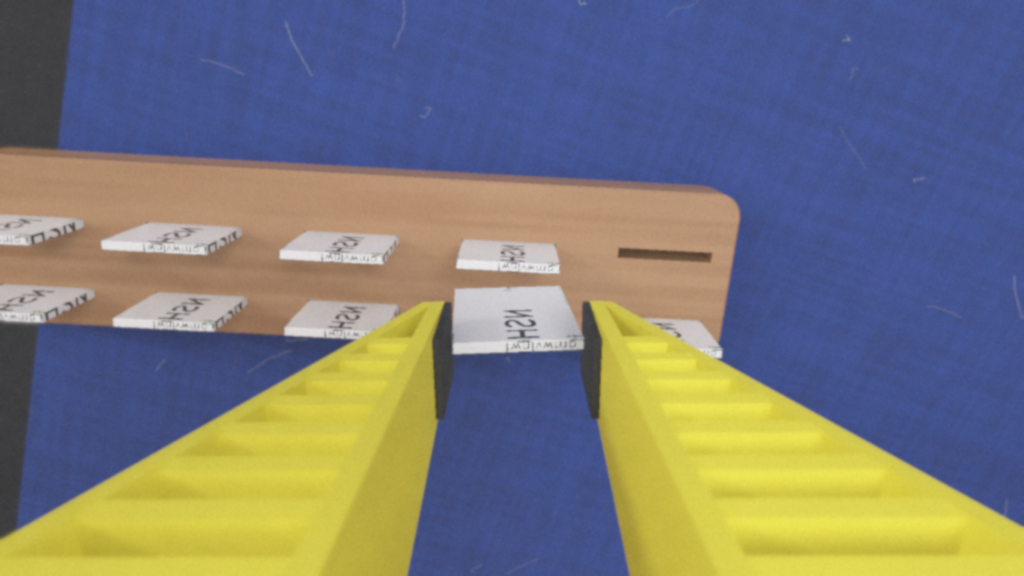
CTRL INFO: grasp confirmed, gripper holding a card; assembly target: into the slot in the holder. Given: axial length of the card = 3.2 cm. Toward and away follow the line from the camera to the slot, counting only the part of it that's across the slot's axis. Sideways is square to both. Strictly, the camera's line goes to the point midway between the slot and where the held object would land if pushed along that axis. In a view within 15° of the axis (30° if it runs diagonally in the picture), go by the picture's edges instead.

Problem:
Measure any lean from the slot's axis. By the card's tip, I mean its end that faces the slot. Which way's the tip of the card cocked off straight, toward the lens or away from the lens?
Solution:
Toward
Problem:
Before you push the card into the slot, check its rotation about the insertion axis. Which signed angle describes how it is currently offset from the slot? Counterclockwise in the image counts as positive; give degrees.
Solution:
+3.5°
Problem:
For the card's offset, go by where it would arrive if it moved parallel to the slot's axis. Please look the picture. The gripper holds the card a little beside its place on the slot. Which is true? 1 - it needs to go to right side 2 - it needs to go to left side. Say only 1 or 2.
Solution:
1
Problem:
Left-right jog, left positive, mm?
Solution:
-38.7 mm
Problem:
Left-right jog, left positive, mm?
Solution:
-38.7 mm
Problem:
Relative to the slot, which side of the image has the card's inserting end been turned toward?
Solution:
Left
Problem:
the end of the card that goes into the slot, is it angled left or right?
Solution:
left
